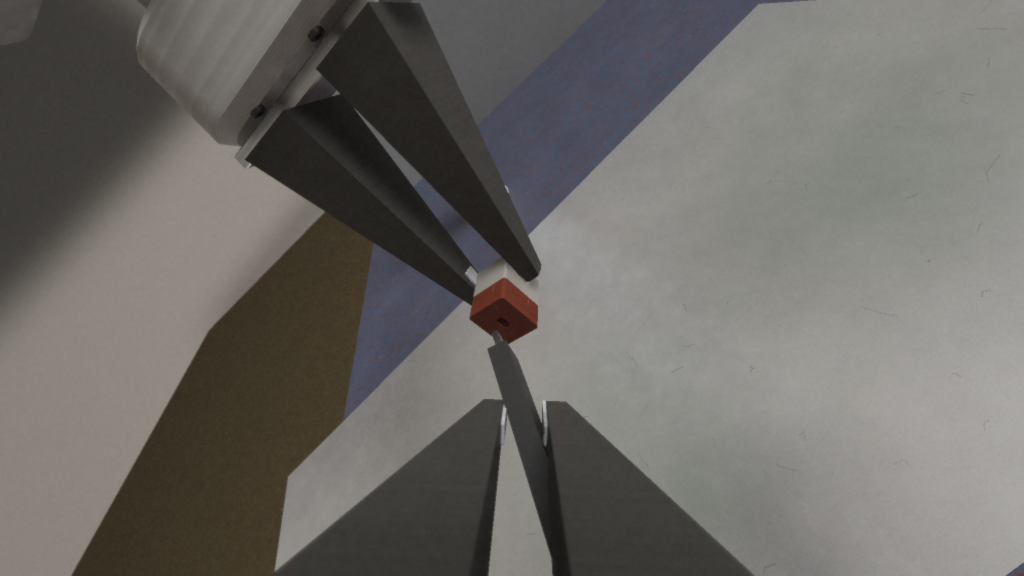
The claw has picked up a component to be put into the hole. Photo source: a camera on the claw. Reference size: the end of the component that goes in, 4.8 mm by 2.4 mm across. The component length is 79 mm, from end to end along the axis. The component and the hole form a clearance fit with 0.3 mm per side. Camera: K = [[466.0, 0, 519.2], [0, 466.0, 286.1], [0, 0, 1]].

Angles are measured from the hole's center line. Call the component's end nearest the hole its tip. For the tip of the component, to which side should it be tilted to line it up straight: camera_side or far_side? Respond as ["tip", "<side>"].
["tip", "camera_side"]
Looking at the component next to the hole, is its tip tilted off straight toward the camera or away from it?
Its tip is tilted off away from the camera.
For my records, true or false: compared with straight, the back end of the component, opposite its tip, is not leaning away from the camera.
True
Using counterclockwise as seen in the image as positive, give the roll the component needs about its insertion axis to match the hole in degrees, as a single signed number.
20
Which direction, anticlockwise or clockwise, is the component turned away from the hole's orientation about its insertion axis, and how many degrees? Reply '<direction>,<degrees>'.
clockwise,20
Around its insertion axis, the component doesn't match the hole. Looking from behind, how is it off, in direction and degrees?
Clockwise by 20°
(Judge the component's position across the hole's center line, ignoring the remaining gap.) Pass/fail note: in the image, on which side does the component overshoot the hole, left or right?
Left
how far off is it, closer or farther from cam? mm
farther, 2.3 mm
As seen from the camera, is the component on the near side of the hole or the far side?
far
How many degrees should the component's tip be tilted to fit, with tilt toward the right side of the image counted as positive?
18°
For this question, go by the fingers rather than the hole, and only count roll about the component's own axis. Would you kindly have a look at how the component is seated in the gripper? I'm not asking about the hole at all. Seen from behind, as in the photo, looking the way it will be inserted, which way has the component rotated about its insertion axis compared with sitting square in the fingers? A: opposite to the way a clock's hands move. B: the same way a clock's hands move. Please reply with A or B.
A
